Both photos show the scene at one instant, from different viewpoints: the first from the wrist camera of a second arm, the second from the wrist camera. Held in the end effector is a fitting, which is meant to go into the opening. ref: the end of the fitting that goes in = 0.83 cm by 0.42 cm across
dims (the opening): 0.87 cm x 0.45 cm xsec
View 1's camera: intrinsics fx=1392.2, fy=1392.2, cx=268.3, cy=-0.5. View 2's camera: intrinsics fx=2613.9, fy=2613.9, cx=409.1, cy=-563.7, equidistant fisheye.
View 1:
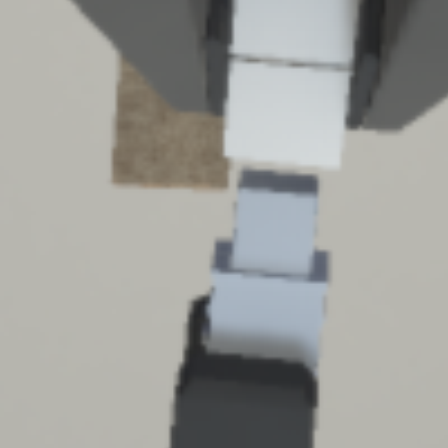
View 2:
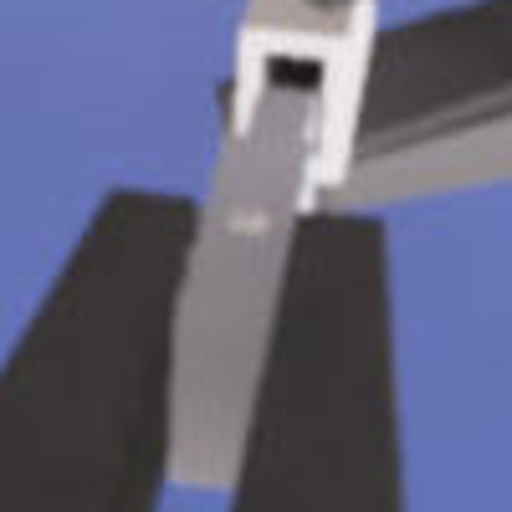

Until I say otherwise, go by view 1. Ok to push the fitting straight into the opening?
Yes. It's lined up and straight, so guide it straight in.

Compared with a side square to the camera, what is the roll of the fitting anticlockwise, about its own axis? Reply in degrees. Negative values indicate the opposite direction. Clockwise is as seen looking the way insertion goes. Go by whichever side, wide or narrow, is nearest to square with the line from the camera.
0
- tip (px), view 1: (279, 181)
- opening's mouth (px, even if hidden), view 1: (283, 144)
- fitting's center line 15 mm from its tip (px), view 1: (267, 301)
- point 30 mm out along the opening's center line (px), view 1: (259, 380)
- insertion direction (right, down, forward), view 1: [0.08, -0.91, -0.41]
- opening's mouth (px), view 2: (291, 106)
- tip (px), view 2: (284, 139)
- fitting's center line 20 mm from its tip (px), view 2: (244, 303)
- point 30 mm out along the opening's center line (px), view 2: (232, 355)
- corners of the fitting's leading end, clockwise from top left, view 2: (257, 86), (316, 92), (309, 191), (252, 185)
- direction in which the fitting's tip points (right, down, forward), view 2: [0.08, -0.26, 0.96]
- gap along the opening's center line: 4.5 mm
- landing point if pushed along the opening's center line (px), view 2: (291, 106)
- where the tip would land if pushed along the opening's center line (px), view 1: (283, 144)
